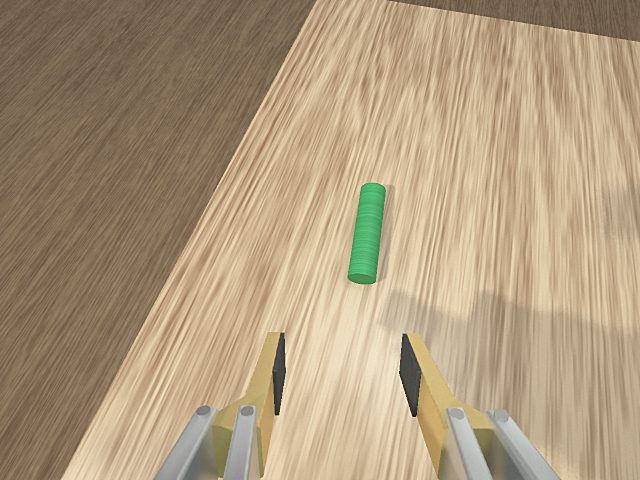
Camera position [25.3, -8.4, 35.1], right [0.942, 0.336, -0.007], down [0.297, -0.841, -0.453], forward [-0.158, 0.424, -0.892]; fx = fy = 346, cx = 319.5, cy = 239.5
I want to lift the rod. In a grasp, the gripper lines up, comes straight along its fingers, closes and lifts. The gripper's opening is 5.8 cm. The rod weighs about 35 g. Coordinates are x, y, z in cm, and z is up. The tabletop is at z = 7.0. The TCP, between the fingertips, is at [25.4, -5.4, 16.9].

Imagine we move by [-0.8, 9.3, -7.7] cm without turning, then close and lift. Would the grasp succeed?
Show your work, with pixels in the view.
Open fingertips: [327, 253] and [398, 254]
Their height above the table: 2.2 cm
Way in: clear.
The fingers overlap it by 1.4 cm from their tips.
Width at the pads: 2.2 cm
Once gripped, the pads press on it about 20° from head-on.
Weight: about 35 g
Center of mass: [367, 231]
The pads can hold that.
Answer: Yes.

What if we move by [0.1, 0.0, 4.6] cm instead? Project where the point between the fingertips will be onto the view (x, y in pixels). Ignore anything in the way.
[352, 335]

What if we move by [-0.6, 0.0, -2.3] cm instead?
[330, 355]

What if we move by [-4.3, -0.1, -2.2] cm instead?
[270, 335]

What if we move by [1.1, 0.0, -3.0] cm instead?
[358, 368]
